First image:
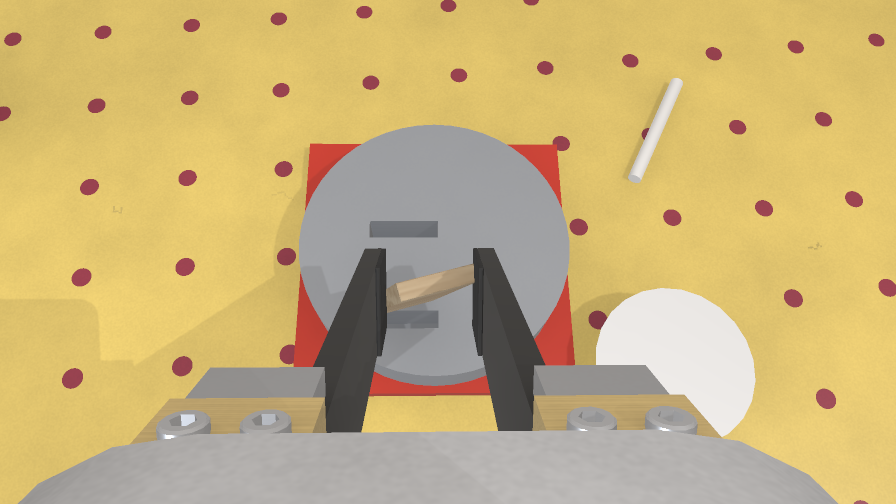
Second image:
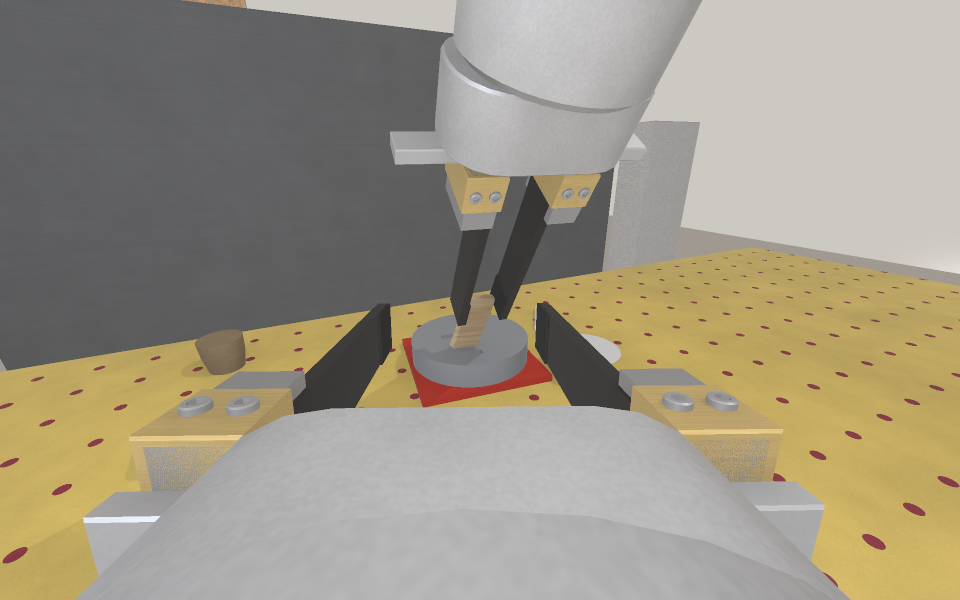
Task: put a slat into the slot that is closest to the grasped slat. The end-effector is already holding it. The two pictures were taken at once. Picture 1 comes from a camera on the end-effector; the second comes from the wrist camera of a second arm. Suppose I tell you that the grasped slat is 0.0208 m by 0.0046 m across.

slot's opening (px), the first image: (402, 319)
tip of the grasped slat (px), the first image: (399, 301)
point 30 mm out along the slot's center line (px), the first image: (397, 288)
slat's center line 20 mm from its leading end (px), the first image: (417, 292)
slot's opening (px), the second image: (467, 353)
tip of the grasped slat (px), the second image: (463, 345)
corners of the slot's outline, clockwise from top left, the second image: (450, 354), (480, 349), (483, 352), (452, 358)
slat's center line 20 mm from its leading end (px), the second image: (472, 320)
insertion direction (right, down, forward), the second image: [0.01, 0.93, 0.37]
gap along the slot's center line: 4.2 mm
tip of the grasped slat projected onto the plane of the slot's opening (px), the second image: (463, 350)
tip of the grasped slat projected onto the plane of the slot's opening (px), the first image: (399, 305)
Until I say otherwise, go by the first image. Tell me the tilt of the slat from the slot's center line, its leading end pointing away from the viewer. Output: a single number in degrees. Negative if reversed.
12
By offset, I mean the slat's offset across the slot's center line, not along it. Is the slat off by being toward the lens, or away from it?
Away from the lens, 4.4 mm.
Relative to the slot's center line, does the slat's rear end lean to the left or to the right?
right
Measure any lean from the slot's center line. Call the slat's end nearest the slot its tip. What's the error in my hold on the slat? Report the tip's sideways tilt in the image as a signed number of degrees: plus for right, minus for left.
-15°
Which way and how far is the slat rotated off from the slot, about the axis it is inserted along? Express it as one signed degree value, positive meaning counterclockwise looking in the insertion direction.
+18°
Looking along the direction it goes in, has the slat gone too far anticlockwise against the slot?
Yes
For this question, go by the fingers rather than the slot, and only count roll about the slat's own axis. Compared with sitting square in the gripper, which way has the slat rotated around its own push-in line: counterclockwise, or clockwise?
It has rotated counterclockwise, by 16 degrees.
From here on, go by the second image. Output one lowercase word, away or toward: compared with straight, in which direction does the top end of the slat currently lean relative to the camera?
toward
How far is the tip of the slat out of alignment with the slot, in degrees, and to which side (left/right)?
19 degrees, left
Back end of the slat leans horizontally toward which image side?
Right
